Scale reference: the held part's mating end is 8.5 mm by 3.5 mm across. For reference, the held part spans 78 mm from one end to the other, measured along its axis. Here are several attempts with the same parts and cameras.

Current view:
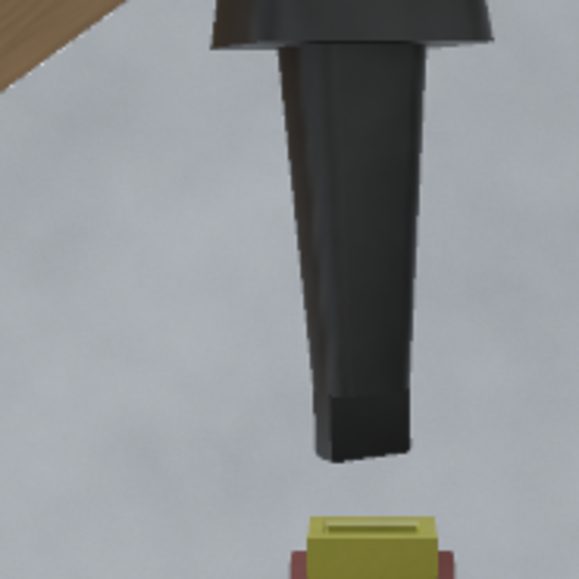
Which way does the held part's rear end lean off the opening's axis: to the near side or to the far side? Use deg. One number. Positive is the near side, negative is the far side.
0

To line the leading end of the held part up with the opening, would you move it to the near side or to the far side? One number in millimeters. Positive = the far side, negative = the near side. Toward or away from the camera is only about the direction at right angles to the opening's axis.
-1.1

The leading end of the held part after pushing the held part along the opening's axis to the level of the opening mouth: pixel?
x=363, y=524

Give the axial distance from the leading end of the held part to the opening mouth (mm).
6.9 mm

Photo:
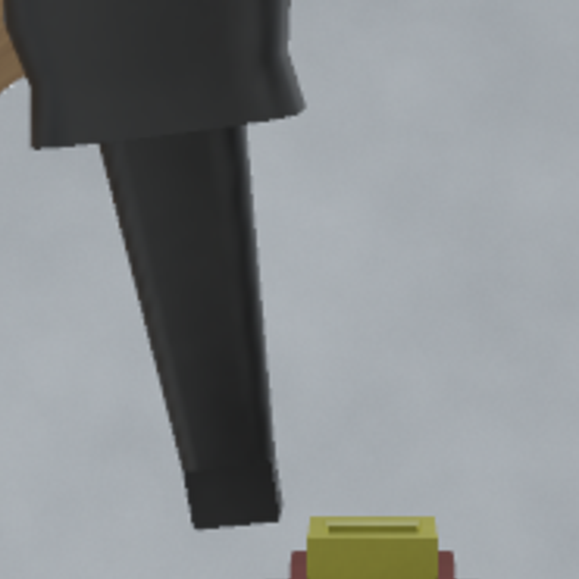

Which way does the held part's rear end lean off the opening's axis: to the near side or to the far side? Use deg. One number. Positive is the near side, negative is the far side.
4

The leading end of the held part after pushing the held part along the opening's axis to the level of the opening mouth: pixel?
x=239, y=527

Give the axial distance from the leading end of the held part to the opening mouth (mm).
0.7 mm

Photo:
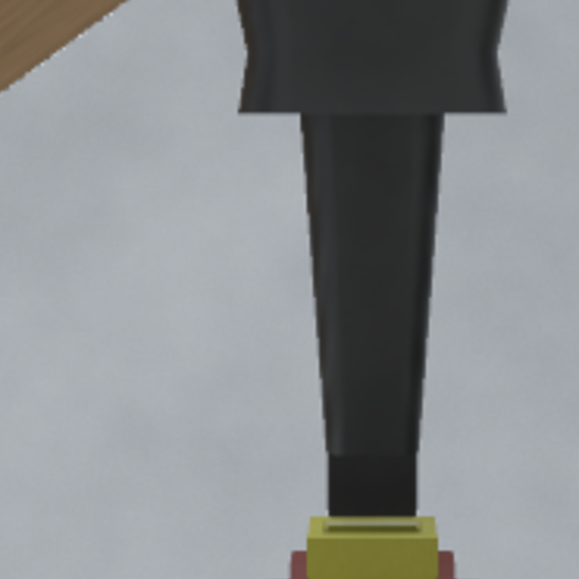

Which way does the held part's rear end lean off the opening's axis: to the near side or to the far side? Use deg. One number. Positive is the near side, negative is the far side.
0

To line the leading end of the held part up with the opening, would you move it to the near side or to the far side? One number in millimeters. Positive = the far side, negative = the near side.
0.0

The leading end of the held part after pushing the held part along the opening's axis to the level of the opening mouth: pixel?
x=372, y=527

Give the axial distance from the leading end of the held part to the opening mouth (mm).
1.4 mm
